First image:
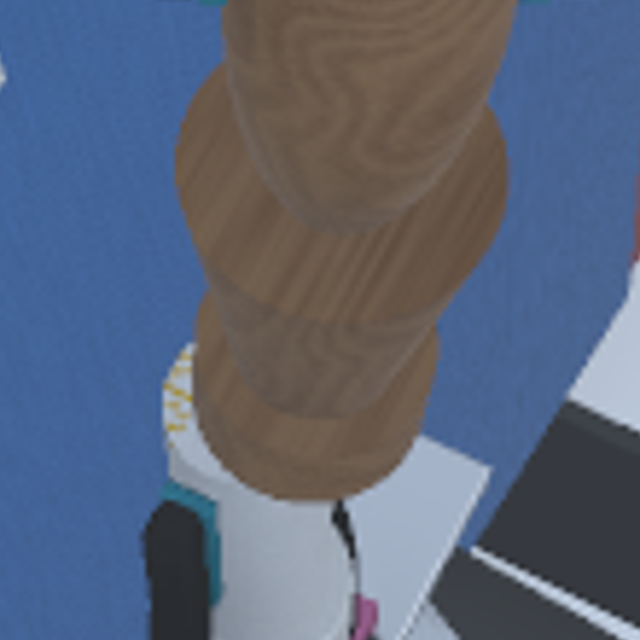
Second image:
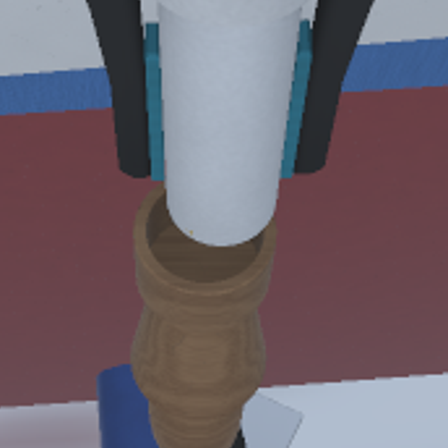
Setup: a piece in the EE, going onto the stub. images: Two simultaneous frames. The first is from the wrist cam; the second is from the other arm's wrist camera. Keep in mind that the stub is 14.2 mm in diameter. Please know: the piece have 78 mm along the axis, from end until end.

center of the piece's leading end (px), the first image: [308, 396]
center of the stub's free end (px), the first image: [250, 403]
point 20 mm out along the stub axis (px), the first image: [247, 294]
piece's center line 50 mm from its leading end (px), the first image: [357, 66]
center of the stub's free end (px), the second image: [221, 196]
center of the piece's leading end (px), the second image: [205, 230]
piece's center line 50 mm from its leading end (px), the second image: [196, 389]
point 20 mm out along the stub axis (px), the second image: [218, 270]
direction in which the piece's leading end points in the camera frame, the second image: [0.01, -0.33, -0.94]
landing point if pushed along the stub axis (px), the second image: [205, 225]
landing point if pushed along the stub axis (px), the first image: [308, 402]
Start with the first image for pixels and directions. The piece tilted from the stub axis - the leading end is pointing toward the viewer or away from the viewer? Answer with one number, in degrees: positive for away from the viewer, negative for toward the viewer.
0.1
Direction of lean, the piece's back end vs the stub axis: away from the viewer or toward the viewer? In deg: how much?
toward, 0.1 degrees
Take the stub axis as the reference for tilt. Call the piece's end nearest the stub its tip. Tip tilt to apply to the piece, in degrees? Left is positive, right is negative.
-2.8°
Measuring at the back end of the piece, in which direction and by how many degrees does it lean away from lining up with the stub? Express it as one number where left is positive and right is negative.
-2.8°
